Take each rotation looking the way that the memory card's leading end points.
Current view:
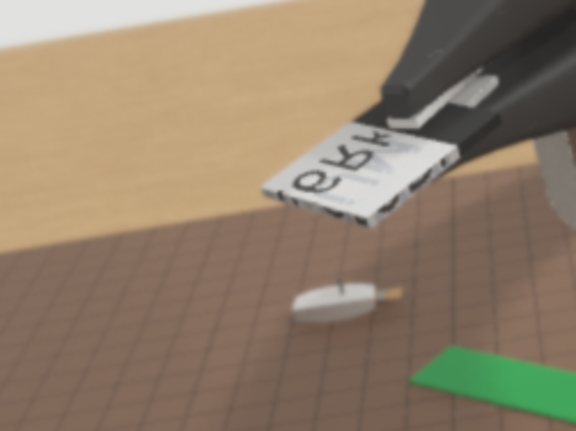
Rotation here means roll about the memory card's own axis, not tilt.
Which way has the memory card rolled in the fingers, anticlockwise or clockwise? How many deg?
5 degrees anticlockwise
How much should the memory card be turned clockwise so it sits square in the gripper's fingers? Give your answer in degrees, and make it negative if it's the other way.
5
